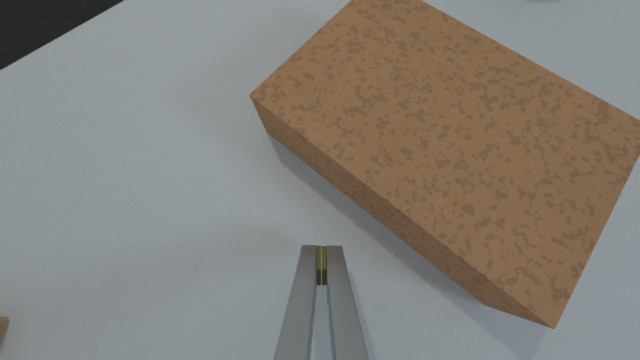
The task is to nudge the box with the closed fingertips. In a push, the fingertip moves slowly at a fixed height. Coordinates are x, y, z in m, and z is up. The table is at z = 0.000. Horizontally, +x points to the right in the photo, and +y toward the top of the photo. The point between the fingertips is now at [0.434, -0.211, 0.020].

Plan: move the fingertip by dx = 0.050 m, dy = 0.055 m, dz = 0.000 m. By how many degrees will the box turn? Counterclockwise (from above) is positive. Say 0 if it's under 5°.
0
